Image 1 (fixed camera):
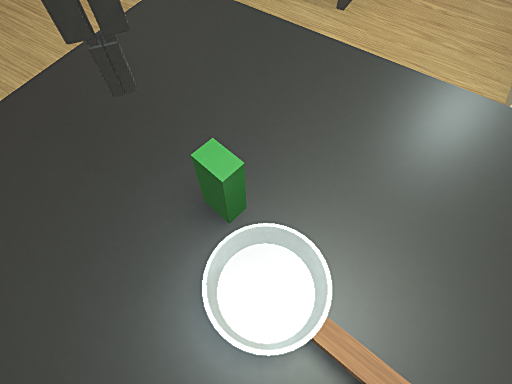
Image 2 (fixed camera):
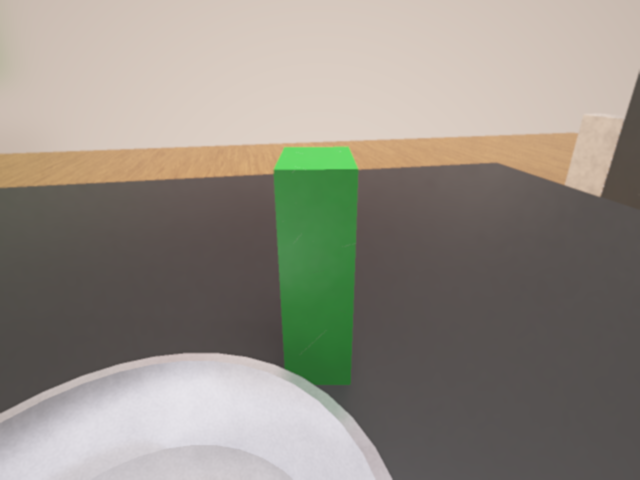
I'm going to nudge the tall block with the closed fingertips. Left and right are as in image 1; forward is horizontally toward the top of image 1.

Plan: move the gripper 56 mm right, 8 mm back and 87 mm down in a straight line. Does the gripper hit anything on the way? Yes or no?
Yes
